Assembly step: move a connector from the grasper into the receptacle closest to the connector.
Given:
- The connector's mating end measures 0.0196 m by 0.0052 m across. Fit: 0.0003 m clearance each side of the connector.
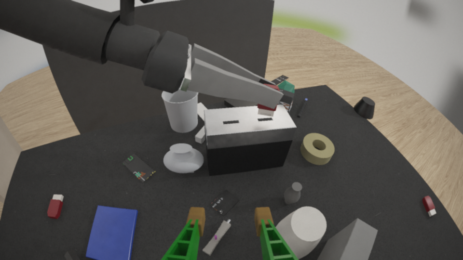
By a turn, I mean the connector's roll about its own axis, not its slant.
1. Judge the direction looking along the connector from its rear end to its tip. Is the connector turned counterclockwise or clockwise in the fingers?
Clockwise
